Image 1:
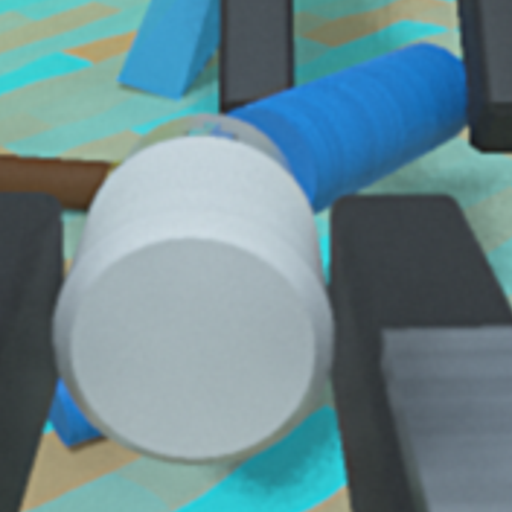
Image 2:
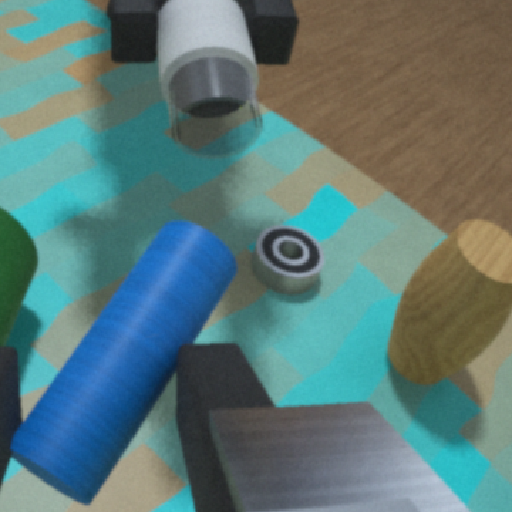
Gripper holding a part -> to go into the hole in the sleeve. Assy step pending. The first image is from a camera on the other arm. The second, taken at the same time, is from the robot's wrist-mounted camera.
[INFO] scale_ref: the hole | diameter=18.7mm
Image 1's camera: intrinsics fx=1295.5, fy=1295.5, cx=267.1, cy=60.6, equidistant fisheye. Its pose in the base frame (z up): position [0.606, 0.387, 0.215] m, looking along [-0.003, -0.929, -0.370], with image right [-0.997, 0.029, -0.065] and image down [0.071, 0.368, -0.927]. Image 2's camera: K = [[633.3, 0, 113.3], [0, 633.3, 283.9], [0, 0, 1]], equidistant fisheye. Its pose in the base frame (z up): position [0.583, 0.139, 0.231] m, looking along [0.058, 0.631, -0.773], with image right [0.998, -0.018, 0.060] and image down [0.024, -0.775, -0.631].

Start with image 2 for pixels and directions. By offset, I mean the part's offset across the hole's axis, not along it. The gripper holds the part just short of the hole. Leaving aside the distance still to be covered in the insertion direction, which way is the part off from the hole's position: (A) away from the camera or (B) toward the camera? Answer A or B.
A

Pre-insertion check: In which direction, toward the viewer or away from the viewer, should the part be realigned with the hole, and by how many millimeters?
Toward the viewer, 3.9 mm

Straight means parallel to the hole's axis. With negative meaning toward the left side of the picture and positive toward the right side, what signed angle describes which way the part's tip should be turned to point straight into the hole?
-32°
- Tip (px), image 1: [258, 171]
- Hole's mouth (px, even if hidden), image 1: [205, 203]
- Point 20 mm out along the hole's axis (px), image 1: [209, 155]
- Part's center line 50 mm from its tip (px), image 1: [414, 100]
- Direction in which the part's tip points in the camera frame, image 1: [-0.53, 0.17, -0.83]
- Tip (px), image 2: [197, 252]
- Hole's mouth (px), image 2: [217, 129]
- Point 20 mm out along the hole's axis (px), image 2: [227, 198]
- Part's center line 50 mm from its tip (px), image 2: [62, 453]
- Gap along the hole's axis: 30.2 mm
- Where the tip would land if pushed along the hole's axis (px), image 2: [187, 143]
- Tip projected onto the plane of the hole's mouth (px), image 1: [262, 245]
